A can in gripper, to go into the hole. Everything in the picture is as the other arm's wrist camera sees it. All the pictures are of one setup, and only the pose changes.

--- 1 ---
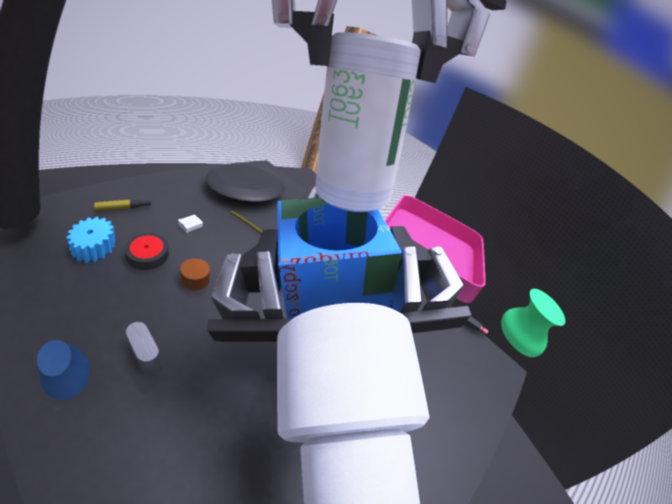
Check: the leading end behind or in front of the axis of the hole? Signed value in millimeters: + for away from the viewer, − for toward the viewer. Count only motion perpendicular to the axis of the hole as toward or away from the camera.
+14
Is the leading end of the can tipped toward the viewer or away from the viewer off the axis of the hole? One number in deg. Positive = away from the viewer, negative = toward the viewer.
-1
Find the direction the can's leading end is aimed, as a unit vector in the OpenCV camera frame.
[-0.11, 0.78, 0.61]

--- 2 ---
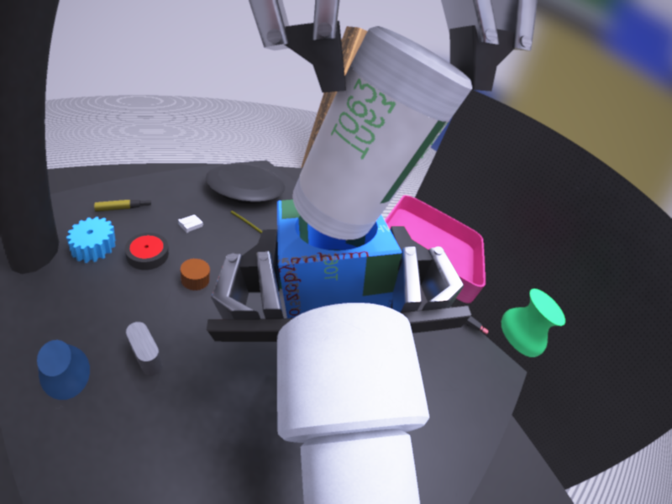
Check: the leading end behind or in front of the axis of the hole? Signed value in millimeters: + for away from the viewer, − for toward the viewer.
-6
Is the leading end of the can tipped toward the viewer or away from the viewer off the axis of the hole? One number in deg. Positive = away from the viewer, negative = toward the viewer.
+12
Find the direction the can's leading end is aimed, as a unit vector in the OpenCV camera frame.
[-0.39, 0.58, 0.72]

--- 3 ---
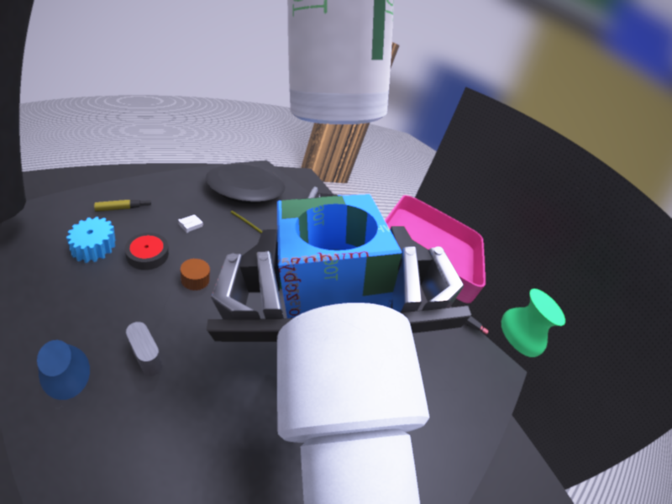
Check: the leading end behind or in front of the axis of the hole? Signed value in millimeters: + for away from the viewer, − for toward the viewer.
0
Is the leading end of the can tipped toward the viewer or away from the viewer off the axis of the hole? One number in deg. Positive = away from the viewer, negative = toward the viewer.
0
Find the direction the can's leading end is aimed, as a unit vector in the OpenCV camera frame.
[-0.01, 0.77, 0.63]
